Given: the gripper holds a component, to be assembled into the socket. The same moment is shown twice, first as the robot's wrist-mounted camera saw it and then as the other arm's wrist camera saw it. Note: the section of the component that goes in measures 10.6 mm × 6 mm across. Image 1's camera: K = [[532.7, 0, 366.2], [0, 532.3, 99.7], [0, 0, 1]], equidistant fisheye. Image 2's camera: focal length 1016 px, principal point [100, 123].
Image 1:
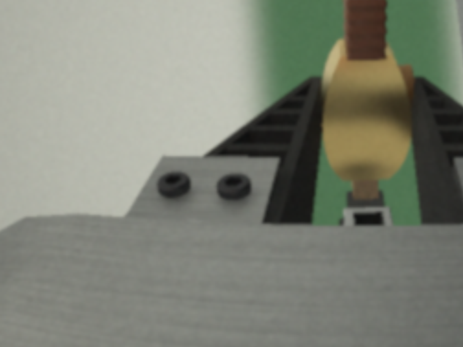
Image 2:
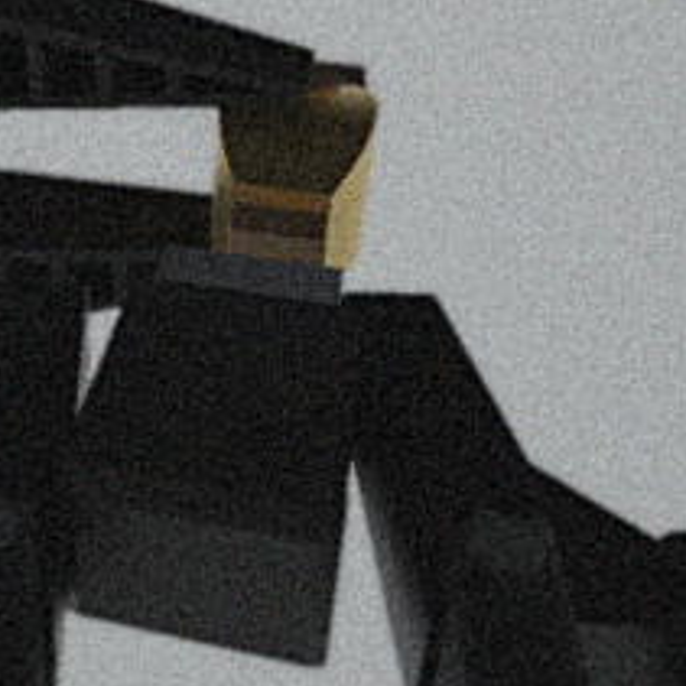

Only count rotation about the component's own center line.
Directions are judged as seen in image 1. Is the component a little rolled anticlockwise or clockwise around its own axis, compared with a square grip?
Anticlockwise
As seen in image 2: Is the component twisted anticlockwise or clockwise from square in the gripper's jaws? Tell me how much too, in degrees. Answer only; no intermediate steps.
Clockwise, 4.8°
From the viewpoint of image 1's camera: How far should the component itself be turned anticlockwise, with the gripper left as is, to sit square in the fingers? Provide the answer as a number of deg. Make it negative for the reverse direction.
-4.8
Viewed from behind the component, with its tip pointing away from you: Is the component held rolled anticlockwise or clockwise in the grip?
Anticlockwise
